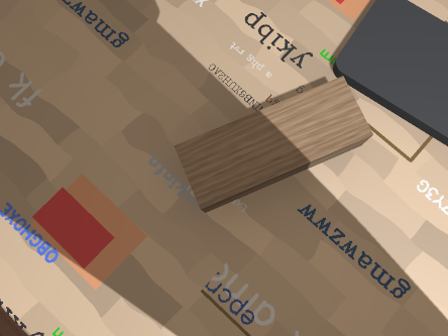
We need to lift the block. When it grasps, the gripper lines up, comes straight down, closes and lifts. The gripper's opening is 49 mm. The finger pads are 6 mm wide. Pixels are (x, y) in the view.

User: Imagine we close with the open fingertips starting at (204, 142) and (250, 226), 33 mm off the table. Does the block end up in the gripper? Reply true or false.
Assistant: false
